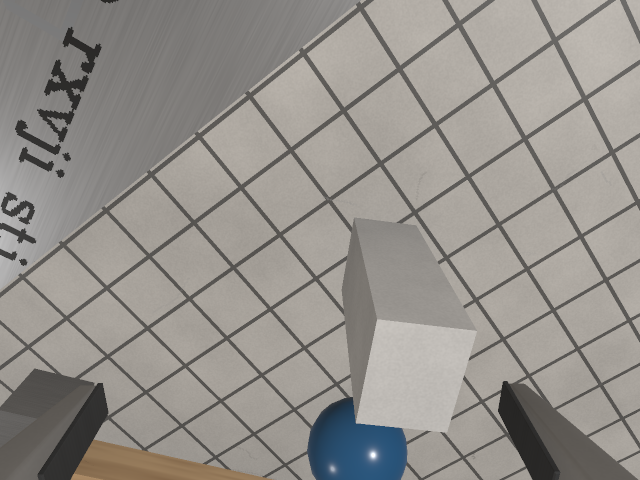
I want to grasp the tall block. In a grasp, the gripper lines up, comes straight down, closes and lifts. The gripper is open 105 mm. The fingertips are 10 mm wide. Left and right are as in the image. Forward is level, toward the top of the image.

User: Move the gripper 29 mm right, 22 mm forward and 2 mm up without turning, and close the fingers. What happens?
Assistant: It's held firmly, and lifts cleanly.

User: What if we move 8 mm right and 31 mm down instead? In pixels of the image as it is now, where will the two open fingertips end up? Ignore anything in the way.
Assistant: (170, 333) and (491, 332)

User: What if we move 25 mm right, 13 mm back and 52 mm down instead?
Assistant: (233, 333) and (511, 332)

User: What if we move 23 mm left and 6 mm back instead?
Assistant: (24, 416) and (412, 415)

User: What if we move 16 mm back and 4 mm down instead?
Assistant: (121, 432) and (486, 430)
